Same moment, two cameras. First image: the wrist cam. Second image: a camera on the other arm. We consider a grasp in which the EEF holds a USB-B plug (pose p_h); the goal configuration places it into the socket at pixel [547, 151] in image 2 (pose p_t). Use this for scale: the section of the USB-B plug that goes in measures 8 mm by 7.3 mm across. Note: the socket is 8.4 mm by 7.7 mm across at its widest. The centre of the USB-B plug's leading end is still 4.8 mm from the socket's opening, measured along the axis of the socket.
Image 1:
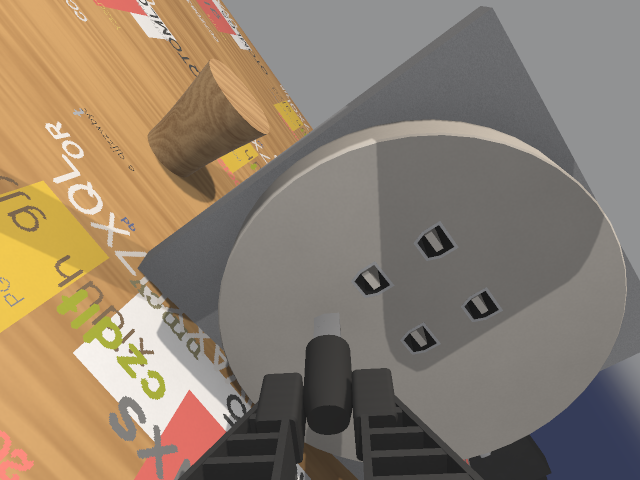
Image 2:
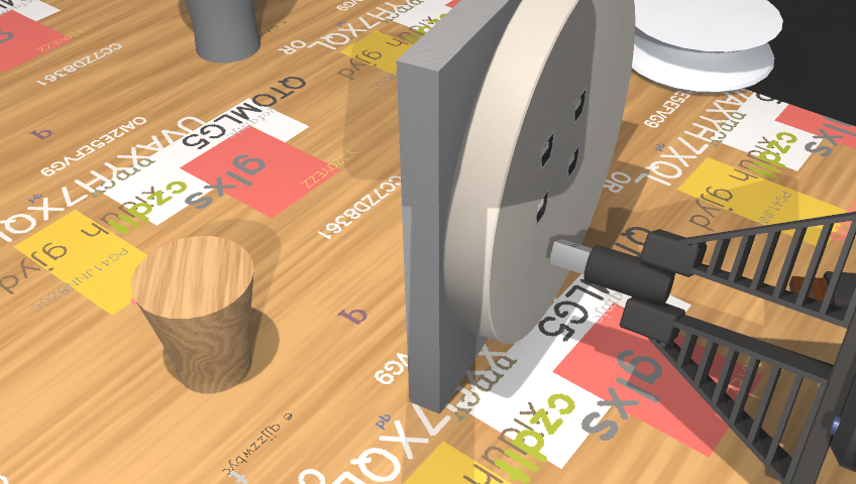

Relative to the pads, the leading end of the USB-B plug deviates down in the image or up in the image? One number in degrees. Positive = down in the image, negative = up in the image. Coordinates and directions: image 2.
+1
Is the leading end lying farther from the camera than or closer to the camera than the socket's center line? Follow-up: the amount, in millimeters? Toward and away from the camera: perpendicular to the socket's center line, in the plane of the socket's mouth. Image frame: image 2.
26 mm farther
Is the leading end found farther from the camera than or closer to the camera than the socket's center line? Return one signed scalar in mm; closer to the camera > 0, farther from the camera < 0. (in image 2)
-26
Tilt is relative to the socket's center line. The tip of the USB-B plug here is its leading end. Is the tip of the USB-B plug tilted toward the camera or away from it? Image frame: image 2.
away
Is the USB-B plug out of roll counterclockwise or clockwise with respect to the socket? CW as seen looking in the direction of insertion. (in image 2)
clockwise
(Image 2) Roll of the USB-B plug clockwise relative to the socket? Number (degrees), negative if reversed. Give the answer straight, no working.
+32
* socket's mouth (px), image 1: (434, 243)
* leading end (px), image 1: (327, 324)
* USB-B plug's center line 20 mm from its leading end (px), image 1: (328, 370)
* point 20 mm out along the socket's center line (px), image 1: (450, 281)
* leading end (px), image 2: (554, 251)
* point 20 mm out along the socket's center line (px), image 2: (613, 170)
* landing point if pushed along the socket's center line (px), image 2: (540, 246)
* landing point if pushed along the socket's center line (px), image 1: (327, 314)
